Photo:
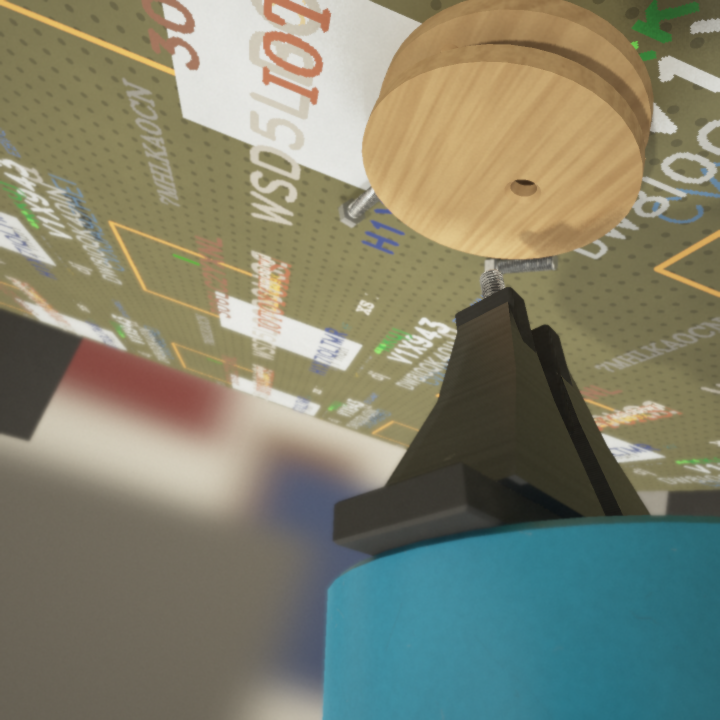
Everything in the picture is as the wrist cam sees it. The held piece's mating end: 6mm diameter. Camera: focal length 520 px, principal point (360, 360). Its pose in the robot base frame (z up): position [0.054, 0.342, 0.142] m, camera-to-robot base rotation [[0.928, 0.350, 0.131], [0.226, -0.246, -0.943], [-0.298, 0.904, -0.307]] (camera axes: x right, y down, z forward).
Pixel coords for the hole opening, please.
(522, 191)

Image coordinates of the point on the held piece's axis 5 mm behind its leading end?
(493, 291)

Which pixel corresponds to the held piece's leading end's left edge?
(479, 277)

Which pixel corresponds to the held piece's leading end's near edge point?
(491, 268)

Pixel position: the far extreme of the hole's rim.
(520, 200)

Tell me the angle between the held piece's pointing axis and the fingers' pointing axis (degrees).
0

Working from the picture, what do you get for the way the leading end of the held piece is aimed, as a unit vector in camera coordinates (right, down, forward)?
[0.01, -0.82, 0.58]

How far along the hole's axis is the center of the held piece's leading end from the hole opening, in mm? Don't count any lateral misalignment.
27.5 mm

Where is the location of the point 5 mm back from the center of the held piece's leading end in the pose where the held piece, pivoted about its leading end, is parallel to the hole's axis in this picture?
(486, 293)

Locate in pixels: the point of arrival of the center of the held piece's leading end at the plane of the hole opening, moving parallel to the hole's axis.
(512, 191)

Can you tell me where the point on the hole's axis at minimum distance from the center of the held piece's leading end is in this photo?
(501, 277)

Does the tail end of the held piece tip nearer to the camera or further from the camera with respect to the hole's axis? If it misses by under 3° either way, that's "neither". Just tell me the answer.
Nearer

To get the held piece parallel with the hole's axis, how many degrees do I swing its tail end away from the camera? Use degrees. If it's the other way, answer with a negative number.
15

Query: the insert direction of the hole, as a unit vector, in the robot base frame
[0.00, 0.00, -1.00]

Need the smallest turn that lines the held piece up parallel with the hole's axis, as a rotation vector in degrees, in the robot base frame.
[20, -12, 0]

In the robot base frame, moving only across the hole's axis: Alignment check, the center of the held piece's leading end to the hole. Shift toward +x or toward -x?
+x

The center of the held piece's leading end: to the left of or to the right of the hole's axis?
Left

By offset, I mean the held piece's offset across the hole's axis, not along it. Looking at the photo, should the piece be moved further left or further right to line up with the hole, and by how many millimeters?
Further right, 2.6 mm

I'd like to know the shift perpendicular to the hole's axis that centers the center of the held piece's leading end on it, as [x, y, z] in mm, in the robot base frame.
[2.1, 1.6, 0.0]

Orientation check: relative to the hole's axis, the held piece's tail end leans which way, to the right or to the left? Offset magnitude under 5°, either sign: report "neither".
Right

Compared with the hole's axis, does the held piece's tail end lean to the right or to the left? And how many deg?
18° right
